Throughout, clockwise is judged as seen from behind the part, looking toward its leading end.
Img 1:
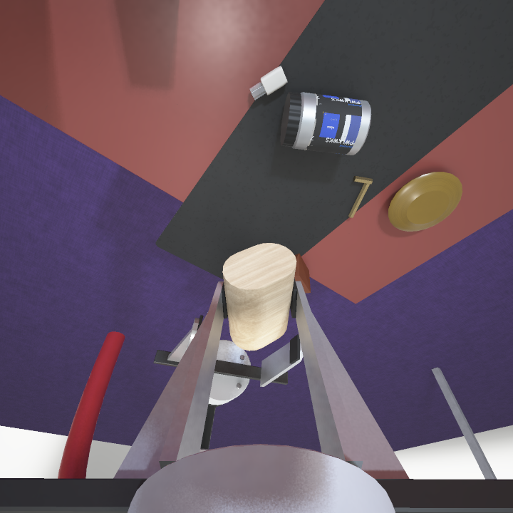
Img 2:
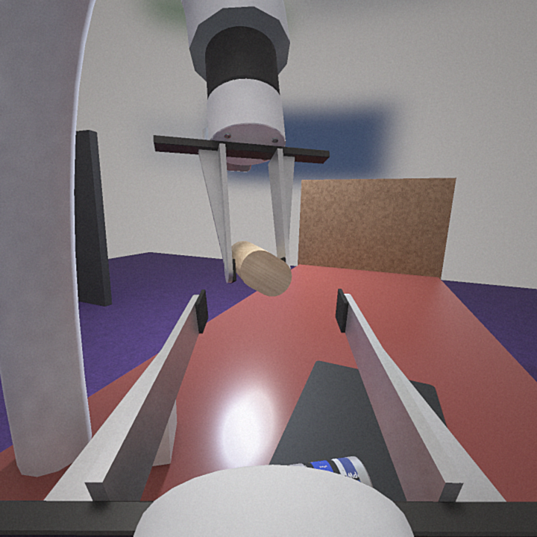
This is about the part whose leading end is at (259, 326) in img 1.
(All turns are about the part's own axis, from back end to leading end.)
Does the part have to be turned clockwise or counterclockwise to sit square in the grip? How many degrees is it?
clockwise, 32°
